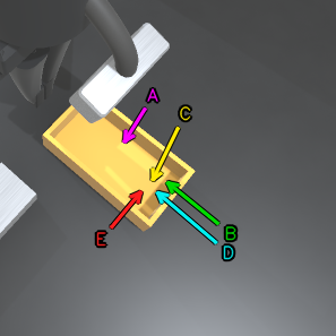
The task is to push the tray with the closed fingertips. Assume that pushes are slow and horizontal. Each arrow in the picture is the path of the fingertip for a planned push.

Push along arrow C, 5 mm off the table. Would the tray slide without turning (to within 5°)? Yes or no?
No

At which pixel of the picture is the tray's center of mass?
(114, 158)

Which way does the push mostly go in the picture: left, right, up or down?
down
